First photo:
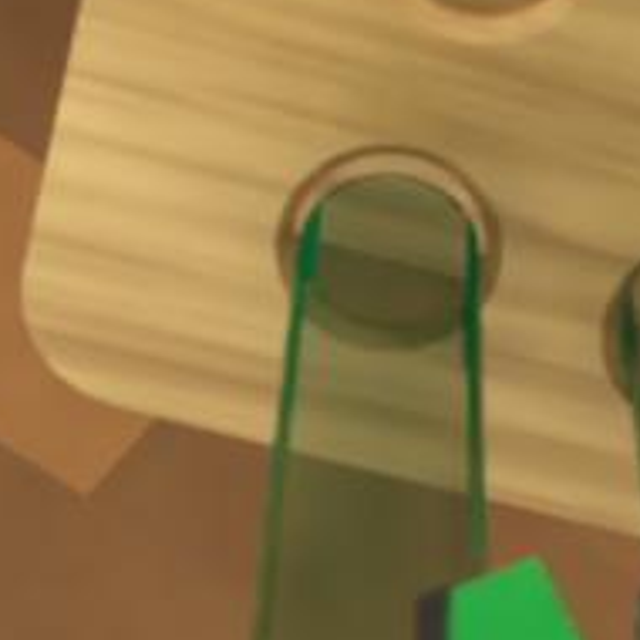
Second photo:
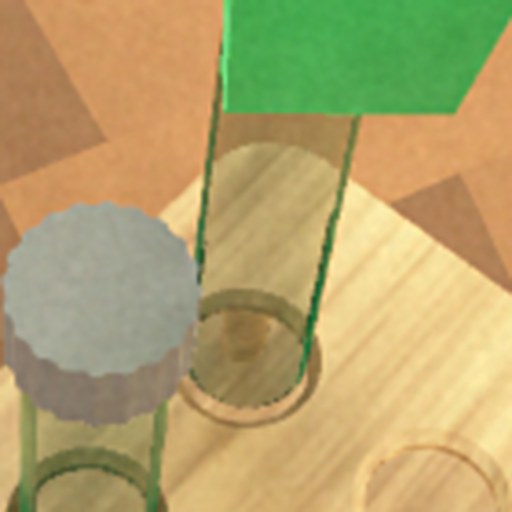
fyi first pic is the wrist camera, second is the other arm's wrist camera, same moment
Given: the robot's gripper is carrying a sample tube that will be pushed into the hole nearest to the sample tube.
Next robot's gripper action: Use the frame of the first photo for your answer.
It's lined up and straight, so slide it straight in.
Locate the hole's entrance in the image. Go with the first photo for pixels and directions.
(388, 251)
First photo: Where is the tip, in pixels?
(388, 252)
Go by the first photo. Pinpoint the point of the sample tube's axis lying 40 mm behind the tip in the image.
(371, 603)
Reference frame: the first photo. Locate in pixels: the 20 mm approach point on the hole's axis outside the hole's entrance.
(384, 405)
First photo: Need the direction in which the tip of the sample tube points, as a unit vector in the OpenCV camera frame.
[0.00, -0.57, 0.82]
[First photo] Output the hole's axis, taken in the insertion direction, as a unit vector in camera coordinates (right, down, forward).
[0.00, -0.57, 0.82]
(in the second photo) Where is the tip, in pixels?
(244, 355)
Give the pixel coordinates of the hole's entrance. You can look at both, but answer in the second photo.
(244, 356)
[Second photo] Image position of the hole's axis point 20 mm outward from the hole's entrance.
(263, 243)
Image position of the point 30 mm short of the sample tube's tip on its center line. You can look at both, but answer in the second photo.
(275, 176)
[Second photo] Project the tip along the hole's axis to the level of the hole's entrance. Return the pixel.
(244, 356)
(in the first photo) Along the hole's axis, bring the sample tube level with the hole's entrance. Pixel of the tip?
(388, 250)
